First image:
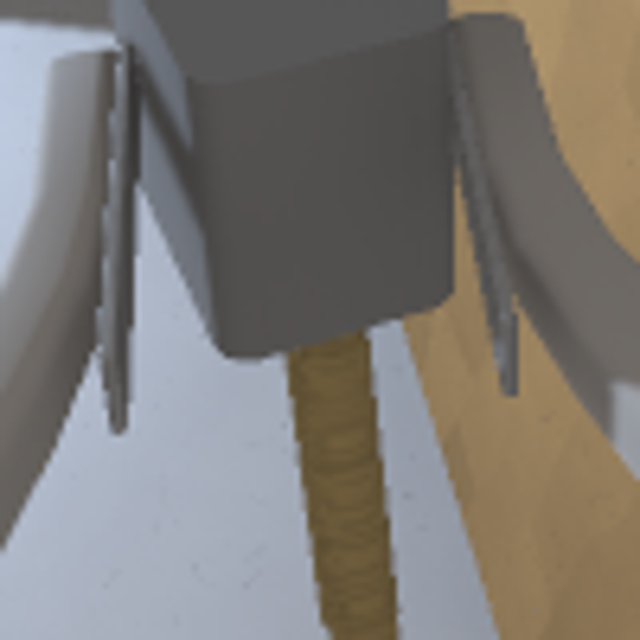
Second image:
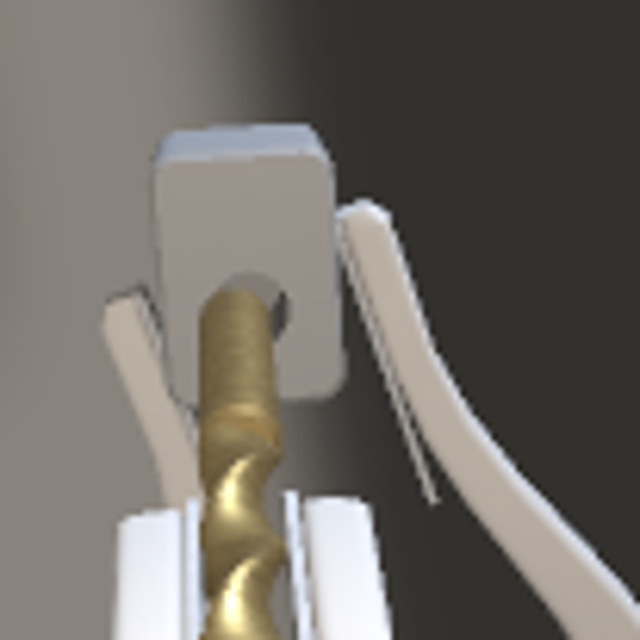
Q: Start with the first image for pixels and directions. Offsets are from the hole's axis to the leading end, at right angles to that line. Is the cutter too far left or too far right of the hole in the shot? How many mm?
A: Right, 1 mm
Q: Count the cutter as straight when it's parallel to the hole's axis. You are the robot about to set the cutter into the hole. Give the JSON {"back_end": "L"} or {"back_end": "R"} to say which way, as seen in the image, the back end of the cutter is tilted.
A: {"back_end": "R"}
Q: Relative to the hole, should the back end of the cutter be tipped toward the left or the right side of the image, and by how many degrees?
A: Toward the left side, 2 degrees
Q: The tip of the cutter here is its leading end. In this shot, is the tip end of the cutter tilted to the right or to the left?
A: It's tilted to the left.
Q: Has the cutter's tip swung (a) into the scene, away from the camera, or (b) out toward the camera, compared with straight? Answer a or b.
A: a
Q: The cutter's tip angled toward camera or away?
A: away
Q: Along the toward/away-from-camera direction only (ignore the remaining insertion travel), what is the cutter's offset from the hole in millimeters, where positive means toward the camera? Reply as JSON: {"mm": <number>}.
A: {"mm": -1}
